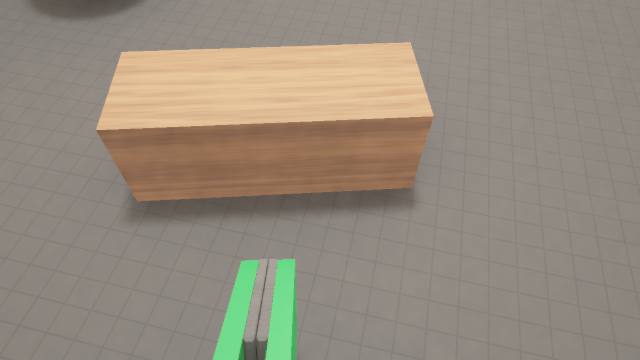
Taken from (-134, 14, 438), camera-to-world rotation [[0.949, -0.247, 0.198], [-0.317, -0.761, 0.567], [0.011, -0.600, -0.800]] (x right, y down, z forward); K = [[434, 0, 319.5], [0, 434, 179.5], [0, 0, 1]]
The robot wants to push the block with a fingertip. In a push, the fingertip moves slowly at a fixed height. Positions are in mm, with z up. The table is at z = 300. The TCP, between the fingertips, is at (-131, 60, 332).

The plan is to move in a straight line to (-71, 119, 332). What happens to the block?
It slides, and turns counterclockwise by about 20° (seen from above).

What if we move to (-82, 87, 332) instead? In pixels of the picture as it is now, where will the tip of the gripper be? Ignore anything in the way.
(400, 165)

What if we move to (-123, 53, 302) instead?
(311, 340)
